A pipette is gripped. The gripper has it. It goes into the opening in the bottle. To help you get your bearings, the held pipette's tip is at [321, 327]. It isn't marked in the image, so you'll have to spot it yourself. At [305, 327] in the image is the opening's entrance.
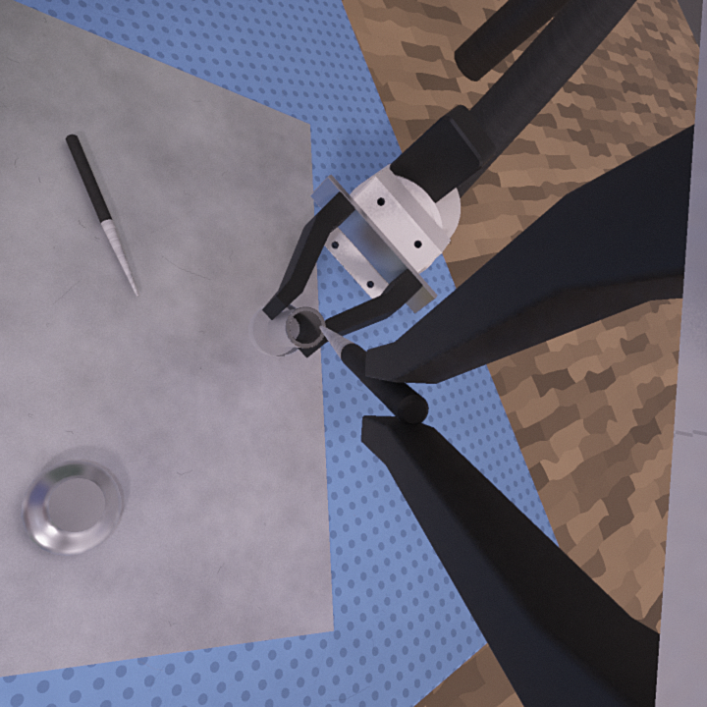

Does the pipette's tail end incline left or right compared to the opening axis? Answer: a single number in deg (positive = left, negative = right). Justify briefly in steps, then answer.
Tip at [321, 327]
50 mm back along its center line: [351, 354]
If it were straight, that would be at [355, 324]
The difference has a component of 3.8 px left
At about 3.01 px/mm, that's 3.8 / 3.01 = 1.3 mm
Its tail end leans asin(1.3 / 50) = 1° that way, so its tip points right
Answer: 1

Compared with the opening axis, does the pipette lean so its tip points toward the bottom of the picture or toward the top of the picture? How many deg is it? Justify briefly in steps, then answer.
Tip at [321, 327]
50 mm back along its center line: [351, 354]
If it were straight, that would be at [355, 324]
The difference has a component of 29.7 px toward the bottom of the picture
At about 3.13 px/mm, that's 29.7 / 3.13 = 9.5 mm
Its tail end leans asin(9.5 / 50) = 11° that way, so its tip points toward the top of the picture
Answer: 11 deg up

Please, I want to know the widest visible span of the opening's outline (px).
33

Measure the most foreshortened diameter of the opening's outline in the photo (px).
32

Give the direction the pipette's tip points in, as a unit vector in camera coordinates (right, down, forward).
[-0.24, -0.21, 0.95]

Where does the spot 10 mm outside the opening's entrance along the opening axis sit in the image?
[310, 327]

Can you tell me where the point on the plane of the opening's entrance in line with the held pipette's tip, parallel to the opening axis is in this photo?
[315, 327]
